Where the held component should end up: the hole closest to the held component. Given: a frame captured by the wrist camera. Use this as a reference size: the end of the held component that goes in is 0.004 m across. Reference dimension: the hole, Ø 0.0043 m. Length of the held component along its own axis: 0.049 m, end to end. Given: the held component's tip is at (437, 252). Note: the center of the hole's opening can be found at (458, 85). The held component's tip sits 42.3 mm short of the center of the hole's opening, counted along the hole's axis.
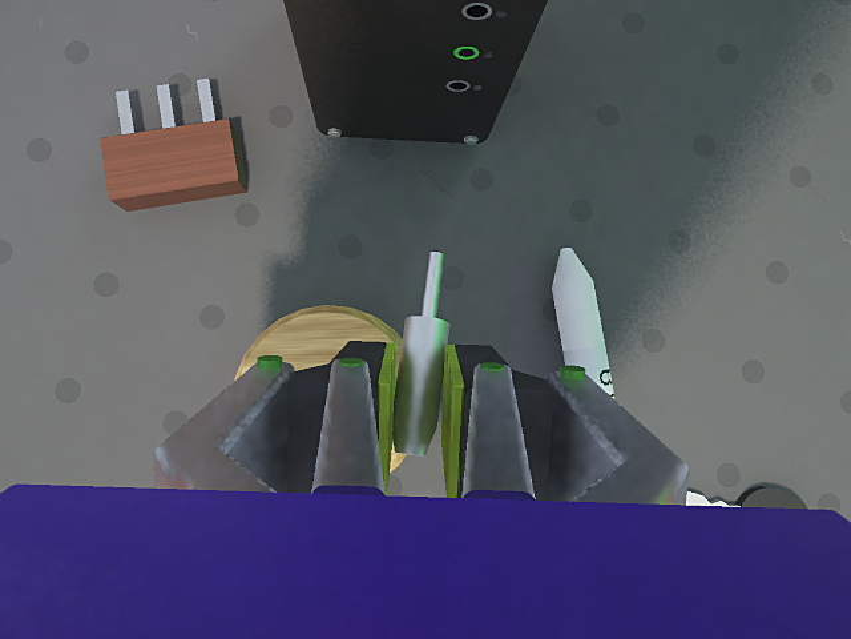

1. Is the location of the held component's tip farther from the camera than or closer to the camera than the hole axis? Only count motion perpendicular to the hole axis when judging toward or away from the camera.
farther
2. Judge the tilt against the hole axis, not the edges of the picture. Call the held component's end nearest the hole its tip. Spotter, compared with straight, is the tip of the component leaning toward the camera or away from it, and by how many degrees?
Away from the camera, 9°
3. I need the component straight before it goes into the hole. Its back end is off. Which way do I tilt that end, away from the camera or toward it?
Away from the camera.
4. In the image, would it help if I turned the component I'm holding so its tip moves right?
No
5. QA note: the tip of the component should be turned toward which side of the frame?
Left
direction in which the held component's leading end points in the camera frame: [0.13, -0.96, 0.24]
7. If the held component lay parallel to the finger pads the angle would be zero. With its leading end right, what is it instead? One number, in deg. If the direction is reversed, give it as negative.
6
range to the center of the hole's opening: 17.2 cm
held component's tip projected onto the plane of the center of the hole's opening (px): (442, 89)
